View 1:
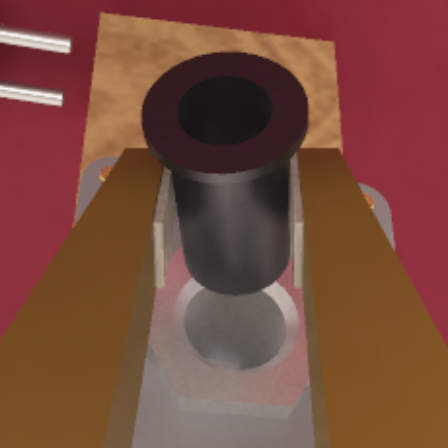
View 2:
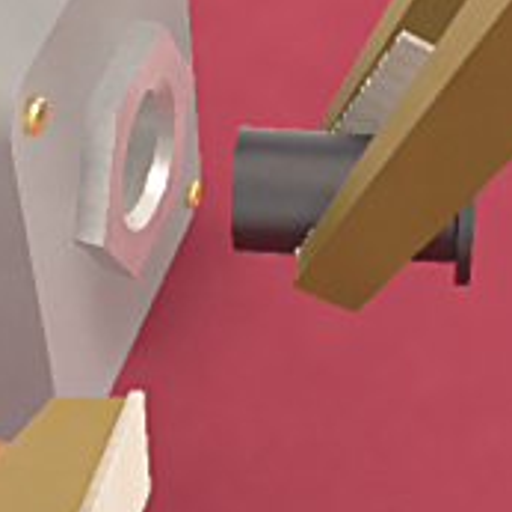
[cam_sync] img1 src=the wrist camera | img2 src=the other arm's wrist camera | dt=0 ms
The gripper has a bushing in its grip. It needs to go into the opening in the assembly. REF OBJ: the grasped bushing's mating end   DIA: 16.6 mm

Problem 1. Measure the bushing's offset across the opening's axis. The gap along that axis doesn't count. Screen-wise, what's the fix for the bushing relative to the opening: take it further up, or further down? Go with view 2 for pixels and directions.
Take it further up on the screen.
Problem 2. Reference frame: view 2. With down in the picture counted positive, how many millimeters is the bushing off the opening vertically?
2.0 mm
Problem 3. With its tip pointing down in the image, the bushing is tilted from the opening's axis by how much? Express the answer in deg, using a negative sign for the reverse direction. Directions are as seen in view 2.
+9
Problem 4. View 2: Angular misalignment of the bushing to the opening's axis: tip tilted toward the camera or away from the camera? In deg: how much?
8 degrees toward
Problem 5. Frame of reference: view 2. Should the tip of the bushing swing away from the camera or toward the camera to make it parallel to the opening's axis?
away
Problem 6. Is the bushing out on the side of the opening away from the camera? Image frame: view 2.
Yes
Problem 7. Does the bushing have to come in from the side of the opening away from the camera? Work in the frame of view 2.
Yes
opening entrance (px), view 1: (237,318)
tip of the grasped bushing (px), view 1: (237,251)
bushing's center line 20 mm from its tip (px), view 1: (229,167)
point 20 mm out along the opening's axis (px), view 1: (258,244)
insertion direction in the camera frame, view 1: [-0.17, 0.64, 0.75]
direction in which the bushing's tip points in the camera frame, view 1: [0.04, 0.64, 0.76]
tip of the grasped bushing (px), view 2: (237,189)
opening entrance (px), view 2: (149,154)
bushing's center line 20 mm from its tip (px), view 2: (386,197)
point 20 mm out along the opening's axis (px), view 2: (294,186)
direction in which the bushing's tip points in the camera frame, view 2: [-1.00, -0.05, -0.02]
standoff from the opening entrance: 11.4 mm
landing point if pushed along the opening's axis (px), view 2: (156,171)
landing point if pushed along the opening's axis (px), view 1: (226,292)
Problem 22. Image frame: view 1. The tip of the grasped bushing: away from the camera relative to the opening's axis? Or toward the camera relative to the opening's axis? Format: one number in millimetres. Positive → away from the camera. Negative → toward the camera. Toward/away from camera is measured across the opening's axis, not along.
+4.2
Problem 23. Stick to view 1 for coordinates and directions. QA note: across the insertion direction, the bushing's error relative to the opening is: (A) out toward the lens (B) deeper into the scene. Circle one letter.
B
